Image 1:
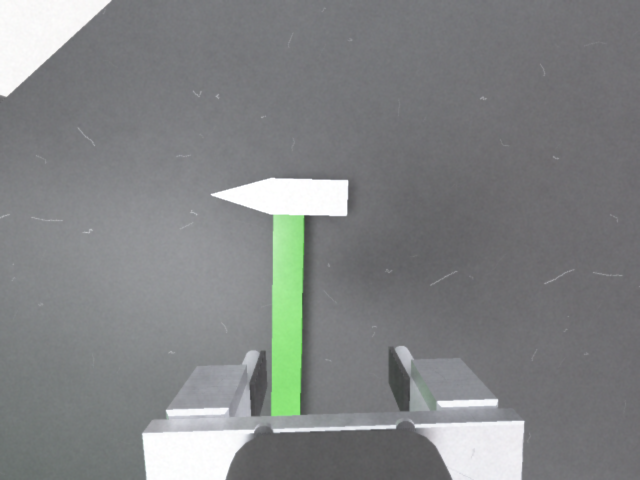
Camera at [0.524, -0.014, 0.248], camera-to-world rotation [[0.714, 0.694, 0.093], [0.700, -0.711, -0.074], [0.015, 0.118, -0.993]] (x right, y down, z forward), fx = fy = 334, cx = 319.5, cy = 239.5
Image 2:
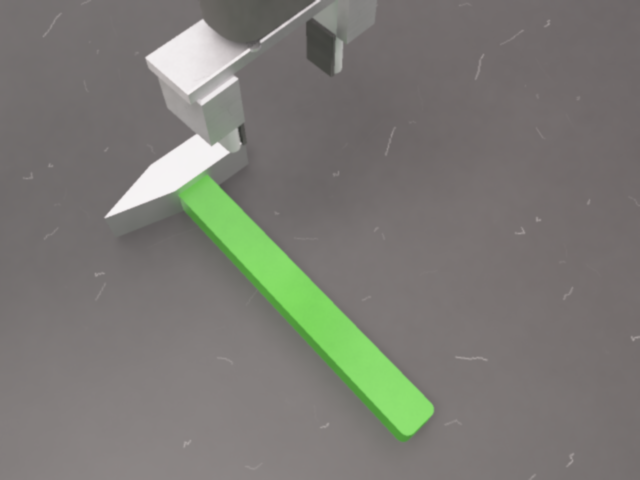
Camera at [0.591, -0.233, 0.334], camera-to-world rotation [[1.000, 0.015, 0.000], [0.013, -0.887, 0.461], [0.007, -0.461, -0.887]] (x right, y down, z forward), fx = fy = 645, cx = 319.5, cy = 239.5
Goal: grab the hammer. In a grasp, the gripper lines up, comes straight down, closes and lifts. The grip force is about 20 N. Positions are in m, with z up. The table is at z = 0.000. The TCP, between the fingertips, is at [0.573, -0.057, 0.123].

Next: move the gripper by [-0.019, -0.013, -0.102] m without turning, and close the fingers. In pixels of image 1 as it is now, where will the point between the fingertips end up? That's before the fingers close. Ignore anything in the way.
[288, 288]

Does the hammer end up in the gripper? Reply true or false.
false

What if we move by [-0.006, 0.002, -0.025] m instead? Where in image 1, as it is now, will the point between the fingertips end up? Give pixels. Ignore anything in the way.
[319, 329]

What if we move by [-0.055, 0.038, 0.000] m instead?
[295, 198]

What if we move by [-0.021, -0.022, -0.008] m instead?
[253, 358]

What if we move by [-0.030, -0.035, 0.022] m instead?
[189, 412]

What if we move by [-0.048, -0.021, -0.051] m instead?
[234, 287]

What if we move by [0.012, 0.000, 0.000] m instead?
[349, 386]

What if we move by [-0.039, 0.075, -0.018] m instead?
[385, 163]
